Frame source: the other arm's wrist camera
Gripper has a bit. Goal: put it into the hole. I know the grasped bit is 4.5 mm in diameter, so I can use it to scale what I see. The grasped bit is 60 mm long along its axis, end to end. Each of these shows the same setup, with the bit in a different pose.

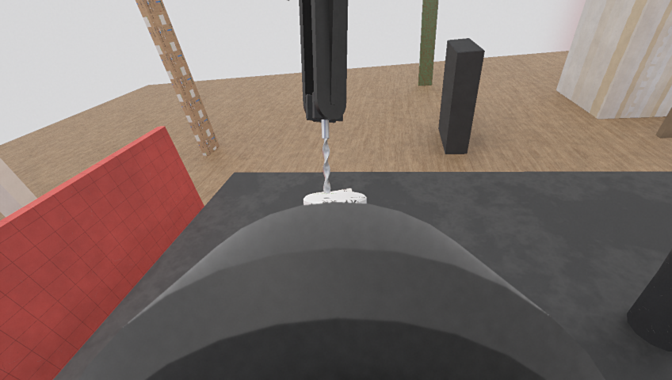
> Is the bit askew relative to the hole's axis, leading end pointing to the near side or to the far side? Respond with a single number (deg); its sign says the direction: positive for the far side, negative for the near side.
0

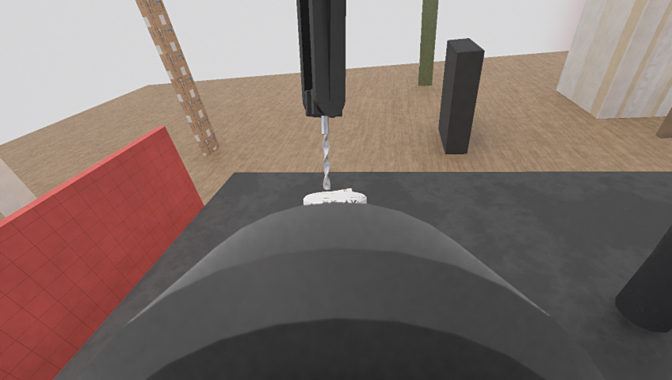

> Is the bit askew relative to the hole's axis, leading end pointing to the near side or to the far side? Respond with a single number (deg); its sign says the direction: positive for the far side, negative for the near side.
0

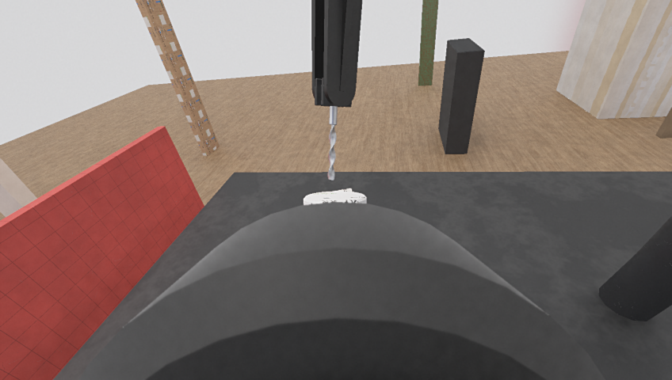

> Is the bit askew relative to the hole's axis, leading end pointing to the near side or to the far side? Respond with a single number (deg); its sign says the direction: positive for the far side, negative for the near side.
5

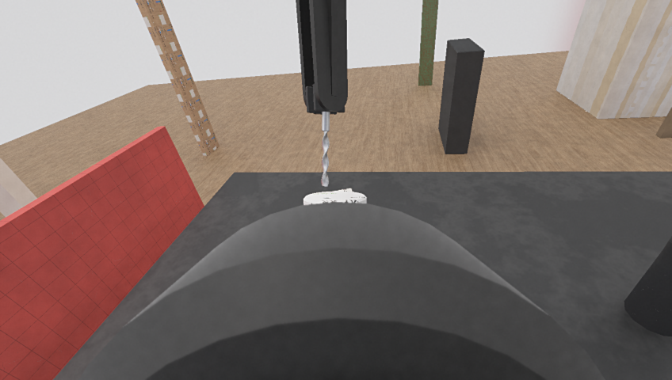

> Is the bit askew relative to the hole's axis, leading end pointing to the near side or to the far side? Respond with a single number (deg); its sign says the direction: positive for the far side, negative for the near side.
3

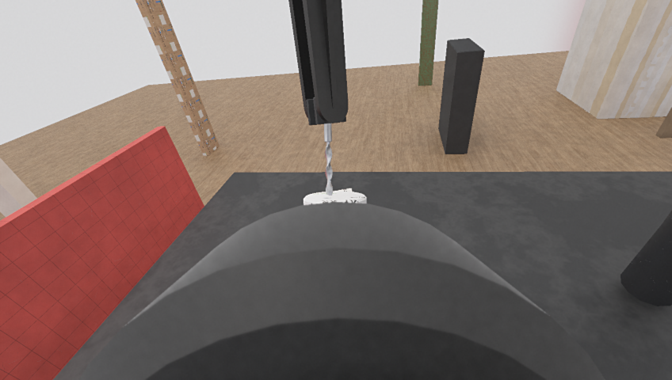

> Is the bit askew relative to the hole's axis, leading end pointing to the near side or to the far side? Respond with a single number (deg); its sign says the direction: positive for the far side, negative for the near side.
6

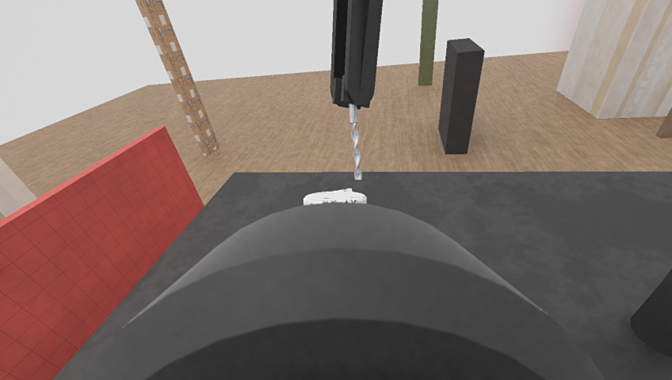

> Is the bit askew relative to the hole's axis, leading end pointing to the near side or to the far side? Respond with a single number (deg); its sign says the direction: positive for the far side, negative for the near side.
-6

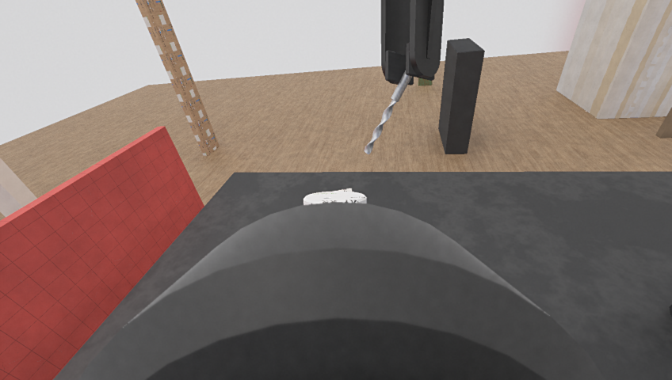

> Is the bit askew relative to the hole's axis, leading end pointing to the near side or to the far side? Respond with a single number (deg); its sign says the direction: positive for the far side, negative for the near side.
19

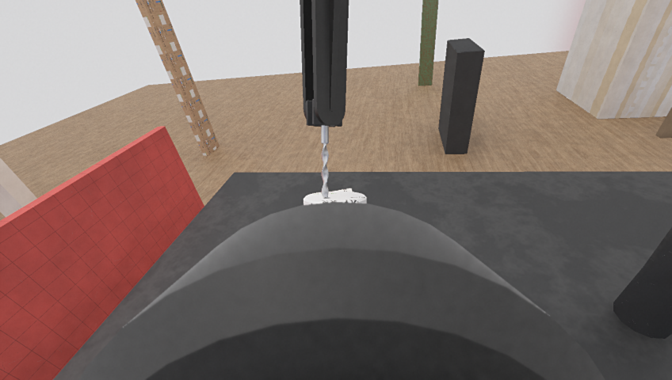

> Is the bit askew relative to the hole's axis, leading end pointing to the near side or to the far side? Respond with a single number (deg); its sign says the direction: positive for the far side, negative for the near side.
0
